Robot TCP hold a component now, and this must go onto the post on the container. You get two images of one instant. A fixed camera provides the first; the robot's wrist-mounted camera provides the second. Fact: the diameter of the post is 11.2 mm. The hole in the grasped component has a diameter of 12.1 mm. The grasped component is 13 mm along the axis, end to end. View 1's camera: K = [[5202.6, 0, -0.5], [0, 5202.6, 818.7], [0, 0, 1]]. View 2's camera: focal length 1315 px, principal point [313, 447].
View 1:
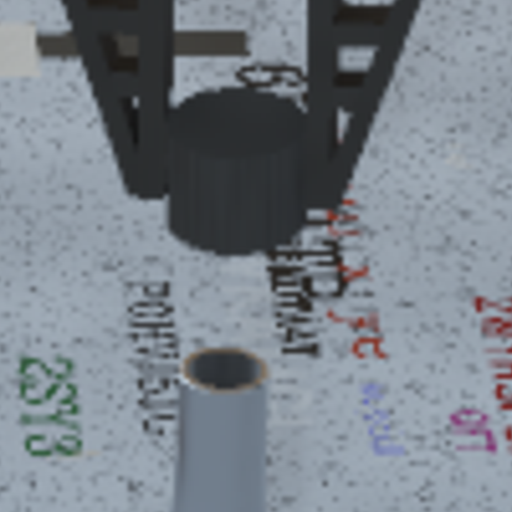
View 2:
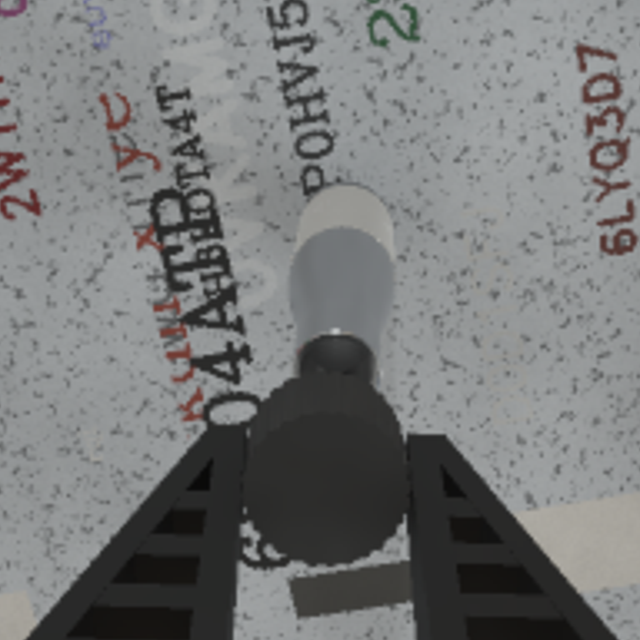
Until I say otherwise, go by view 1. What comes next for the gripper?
Swing the component's back end 2.6° right, pivoting on its leading end. Move the component 0.8 mm left and 0.7 mm to the near side. Then slide it straight on.
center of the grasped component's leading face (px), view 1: [236, 219]
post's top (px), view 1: [224, 369]
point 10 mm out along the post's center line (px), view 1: [227, 298]
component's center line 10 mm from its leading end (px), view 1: [236, 146]
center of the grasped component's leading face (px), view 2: [325, 444]
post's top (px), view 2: [335, 374]
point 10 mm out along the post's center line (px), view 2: [333, 403]
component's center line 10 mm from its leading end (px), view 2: [326, 478]
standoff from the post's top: 20.5 mm
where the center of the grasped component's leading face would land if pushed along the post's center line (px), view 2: [330, 379]
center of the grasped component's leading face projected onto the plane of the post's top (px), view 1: [230, 366]
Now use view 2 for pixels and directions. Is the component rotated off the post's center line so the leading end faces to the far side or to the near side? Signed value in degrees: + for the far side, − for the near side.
+2.2
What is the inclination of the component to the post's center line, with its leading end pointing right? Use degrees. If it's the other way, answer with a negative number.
-2.3
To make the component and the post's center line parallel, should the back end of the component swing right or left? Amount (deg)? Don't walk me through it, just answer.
2.3° left
